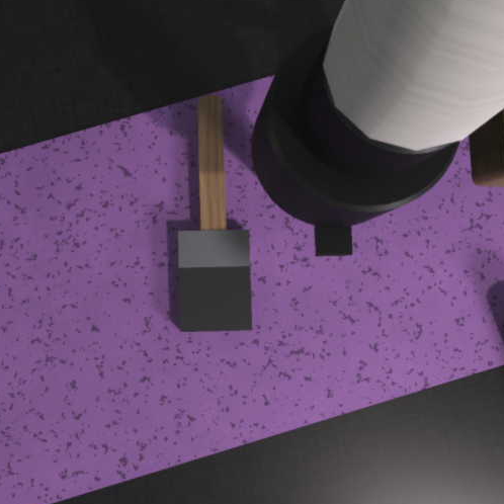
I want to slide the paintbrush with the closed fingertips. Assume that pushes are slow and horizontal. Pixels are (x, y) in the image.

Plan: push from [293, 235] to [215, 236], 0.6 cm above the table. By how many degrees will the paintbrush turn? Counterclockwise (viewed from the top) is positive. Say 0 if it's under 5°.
0
